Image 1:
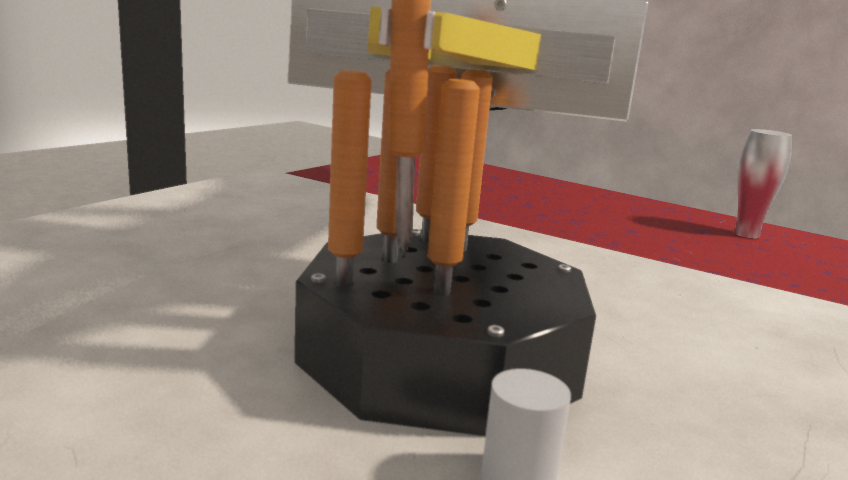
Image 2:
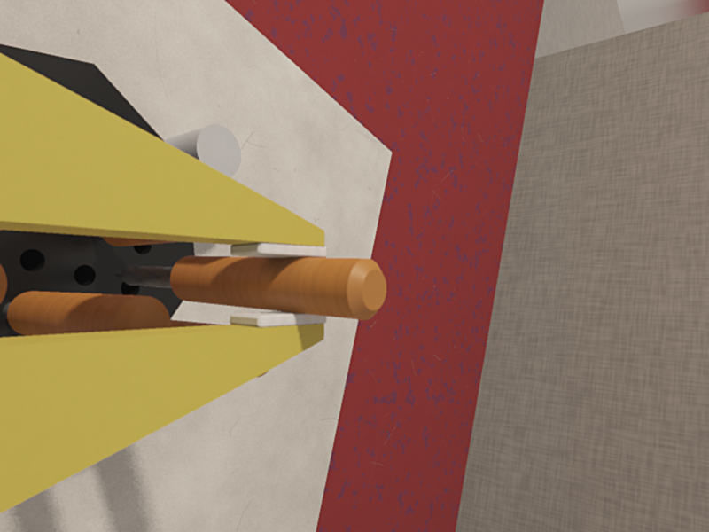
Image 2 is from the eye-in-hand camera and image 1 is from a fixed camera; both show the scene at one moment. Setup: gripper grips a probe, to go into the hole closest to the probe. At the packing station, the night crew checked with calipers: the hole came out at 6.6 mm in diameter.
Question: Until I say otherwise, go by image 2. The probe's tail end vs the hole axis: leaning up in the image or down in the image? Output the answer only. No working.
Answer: down

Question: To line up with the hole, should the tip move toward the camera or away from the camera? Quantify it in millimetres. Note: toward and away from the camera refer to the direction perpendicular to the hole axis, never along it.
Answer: toward, 4.9 mm

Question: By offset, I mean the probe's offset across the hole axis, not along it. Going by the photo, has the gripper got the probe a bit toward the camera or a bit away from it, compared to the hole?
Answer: A bit away from the camera, 4.9 mm.

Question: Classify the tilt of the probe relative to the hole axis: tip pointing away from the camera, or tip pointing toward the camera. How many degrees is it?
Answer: toward, 1 degree

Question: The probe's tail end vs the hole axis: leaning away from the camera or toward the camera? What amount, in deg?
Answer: away, 1 degree

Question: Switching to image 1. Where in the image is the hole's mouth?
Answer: (404,281)

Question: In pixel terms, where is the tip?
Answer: (403,257)

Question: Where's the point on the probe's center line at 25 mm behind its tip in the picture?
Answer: (405,187)

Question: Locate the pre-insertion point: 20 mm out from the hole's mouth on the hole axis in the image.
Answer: (407,227)

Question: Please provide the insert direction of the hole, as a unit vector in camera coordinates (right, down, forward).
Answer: [-0.08, 0.95, 0.32]

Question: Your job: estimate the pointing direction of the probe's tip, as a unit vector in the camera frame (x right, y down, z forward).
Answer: [-0.04, 0.94, 0.33]

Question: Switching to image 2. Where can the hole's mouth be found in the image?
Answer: (84,275)

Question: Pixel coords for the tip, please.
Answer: (116,274)

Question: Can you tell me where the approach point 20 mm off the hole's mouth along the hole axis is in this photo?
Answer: (115,275)

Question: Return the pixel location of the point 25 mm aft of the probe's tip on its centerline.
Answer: (162,277)

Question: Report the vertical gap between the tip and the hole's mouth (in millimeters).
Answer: 10.7 mm

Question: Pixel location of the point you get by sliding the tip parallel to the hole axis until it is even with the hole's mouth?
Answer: (100,274)

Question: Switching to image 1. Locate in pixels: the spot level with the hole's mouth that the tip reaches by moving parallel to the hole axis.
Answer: (401,286)
